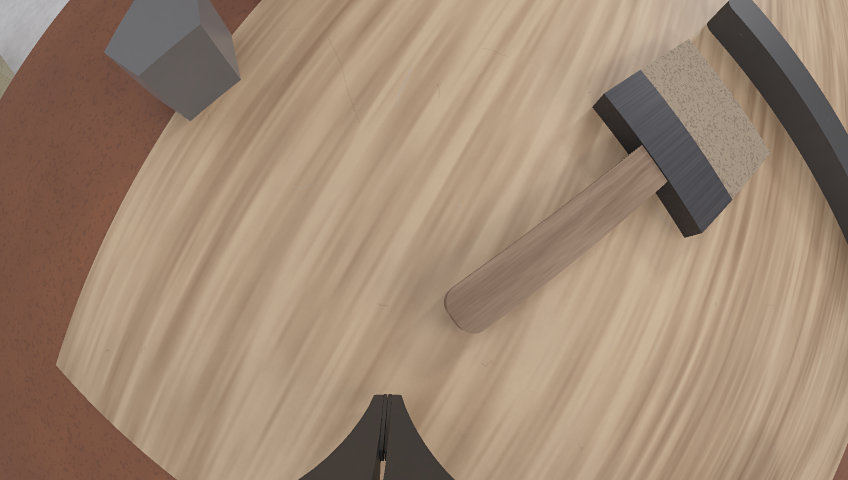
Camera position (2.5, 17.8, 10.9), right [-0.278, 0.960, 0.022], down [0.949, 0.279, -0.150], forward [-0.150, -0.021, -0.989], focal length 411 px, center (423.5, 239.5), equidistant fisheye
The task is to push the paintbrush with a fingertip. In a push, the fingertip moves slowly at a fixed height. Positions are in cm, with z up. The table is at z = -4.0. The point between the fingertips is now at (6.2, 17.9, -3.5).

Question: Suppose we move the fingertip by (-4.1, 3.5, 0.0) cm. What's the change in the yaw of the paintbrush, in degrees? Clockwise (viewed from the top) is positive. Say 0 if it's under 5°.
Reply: 0

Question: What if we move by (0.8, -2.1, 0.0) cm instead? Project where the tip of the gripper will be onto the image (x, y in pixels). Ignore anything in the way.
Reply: (325, 402)

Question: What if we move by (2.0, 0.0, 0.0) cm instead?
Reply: (373, 447)
